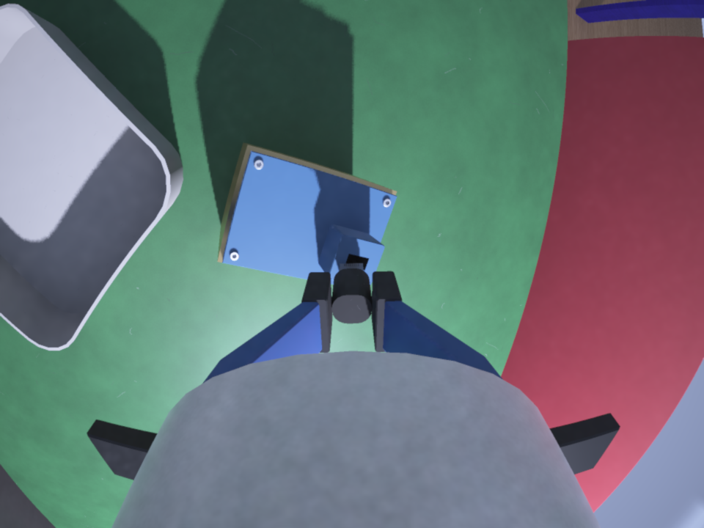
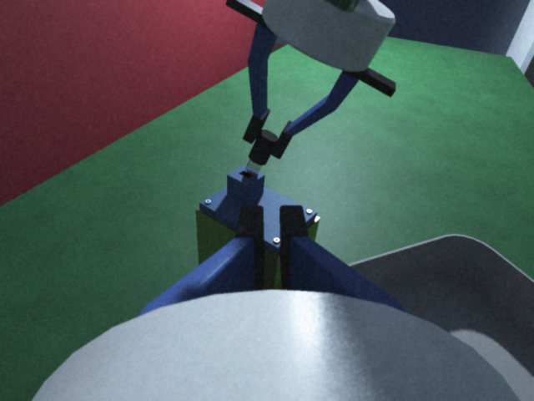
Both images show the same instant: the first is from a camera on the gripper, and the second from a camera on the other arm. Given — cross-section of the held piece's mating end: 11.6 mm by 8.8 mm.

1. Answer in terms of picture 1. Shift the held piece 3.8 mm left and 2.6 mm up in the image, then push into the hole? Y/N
No. That move goes the wrong way. Swing the held piece's tail end 19 degrees right, pivoting on its leading end. Twist it 20 degrees clockwise, as seen from its tail end. Move the held piece 3.8 mm right and 2.6 mm up in the image. Then push it straight in.

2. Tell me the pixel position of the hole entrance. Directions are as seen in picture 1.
(357, 262)

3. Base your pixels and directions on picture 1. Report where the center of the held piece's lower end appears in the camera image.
(351, 269)

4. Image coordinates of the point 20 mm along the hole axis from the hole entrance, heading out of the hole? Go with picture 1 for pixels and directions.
(371, 277)

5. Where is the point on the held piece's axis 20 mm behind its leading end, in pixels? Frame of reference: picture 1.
(351, 286)

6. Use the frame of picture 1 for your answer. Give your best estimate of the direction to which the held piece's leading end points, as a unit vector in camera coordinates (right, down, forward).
[-0.01, -0.37, 0.93]

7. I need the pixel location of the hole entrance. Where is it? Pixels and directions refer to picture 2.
(246, 174)

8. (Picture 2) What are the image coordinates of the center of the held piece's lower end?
(251, 172)

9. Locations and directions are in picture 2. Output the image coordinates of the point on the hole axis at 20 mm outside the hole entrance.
(247, 154)

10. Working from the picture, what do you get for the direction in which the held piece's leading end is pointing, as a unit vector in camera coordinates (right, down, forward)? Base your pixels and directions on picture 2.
[-0.39, 0.68, 0.62]

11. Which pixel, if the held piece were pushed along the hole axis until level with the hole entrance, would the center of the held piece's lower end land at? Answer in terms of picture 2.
(251, 174)

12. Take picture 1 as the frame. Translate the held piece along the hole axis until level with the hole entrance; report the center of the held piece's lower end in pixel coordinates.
(350, 267)

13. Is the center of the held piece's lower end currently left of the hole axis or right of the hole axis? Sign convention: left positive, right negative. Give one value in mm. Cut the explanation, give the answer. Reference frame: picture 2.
-4.4

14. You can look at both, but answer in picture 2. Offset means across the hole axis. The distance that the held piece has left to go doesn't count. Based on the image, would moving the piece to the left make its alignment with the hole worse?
No
